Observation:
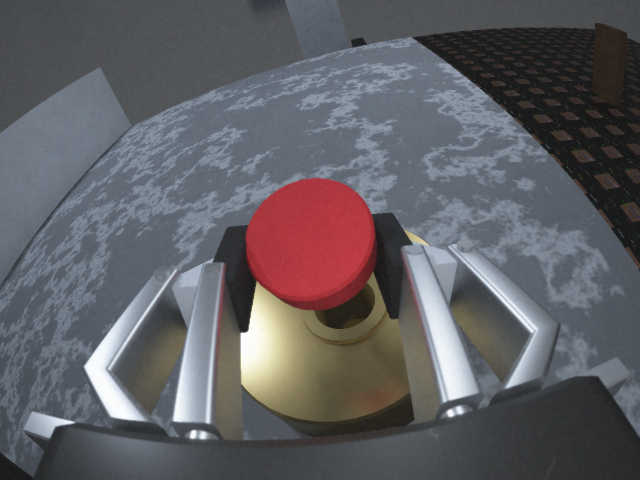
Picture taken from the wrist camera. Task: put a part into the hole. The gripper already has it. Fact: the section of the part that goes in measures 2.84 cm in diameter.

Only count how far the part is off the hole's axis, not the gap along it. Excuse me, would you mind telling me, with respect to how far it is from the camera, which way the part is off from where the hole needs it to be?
Too near the camera
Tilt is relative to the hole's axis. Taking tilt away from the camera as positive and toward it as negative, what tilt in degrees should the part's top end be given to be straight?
+21.2°
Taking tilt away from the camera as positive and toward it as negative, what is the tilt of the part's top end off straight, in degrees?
-21.2°
